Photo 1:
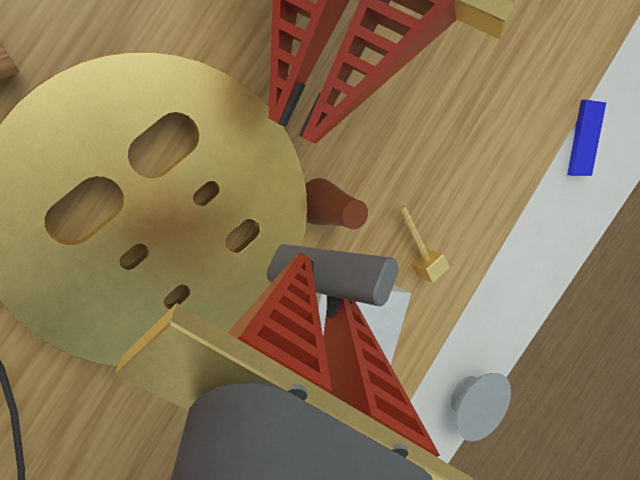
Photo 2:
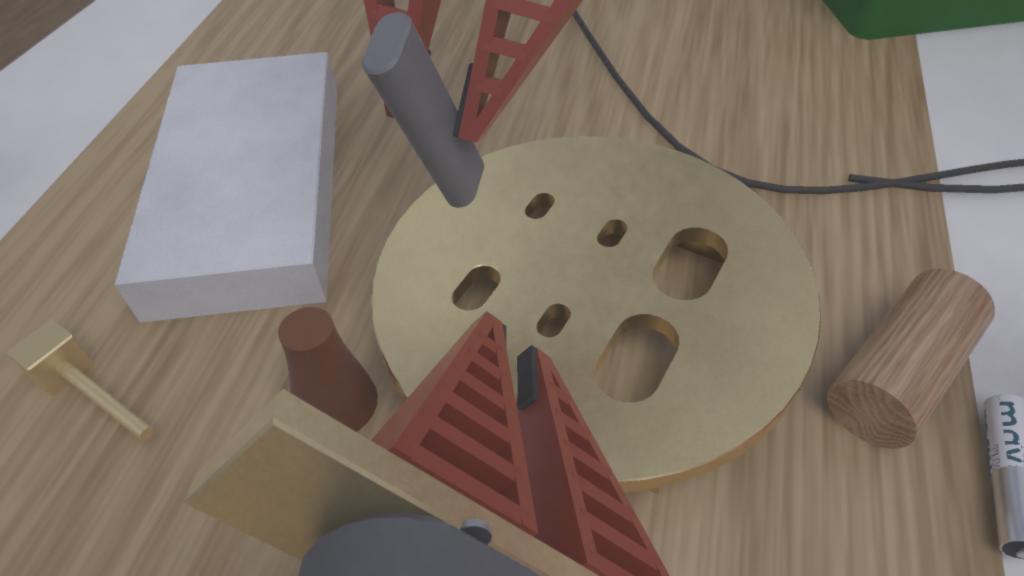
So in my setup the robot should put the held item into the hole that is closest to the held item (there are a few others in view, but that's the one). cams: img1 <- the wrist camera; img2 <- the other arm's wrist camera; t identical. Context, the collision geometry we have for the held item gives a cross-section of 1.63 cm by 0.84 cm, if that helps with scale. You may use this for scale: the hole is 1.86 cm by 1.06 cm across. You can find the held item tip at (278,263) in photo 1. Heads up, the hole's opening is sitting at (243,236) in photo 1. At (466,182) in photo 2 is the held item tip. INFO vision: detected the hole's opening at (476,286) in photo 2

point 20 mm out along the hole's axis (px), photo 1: (259,246)
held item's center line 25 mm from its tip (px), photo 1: (324,271)
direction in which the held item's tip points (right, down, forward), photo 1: [-0.72, -0.08, 0.69]
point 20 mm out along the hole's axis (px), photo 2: (471,241)
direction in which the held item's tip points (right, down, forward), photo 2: [0.26, 0.43, 0.86]
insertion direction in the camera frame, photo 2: [0.03, 0.64, 0.77]
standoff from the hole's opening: 41 mm
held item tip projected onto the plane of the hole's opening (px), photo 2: (476,283)
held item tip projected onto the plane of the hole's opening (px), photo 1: (242,238)
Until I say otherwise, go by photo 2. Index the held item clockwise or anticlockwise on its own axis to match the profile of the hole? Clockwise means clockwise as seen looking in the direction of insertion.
clockwise
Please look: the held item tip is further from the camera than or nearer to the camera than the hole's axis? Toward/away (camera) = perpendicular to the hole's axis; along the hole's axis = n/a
further
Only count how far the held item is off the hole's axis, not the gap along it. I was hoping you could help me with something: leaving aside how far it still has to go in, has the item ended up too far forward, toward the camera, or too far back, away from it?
back
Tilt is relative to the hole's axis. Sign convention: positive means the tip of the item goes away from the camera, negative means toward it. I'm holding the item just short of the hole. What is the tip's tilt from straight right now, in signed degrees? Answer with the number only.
12
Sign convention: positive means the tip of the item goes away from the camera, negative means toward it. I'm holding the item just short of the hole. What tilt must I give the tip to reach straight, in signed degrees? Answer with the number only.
-12
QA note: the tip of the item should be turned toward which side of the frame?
Left
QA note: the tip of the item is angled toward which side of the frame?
Right
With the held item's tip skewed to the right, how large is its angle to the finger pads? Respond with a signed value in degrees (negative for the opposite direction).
17
